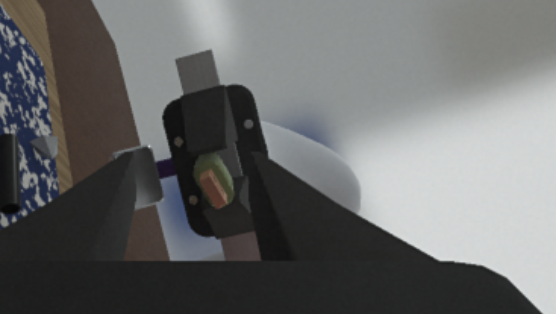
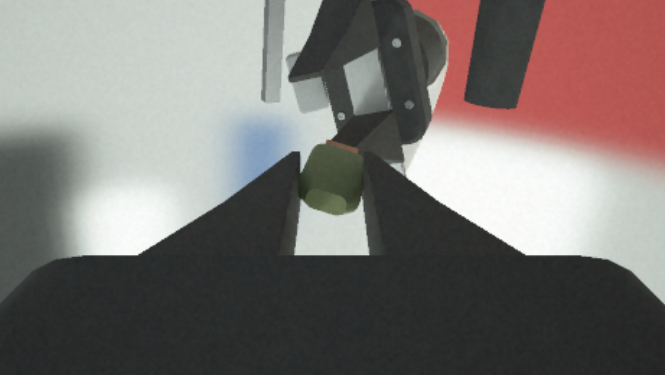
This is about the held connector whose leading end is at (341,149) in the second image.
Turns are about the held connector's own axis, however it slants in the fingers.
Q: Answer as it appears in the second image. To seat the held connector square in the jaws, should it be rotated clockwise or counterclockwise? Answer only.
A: Counterclockwise
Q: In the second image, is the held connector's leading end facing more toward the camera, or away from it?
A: Away
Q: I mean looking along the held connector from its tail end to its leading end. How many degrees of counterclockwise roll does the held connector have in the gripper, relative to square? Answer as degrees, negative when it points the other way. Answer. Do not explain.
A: -16
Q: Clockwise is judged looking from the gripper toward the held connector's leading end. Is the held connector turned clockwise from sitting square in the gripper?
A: Yes
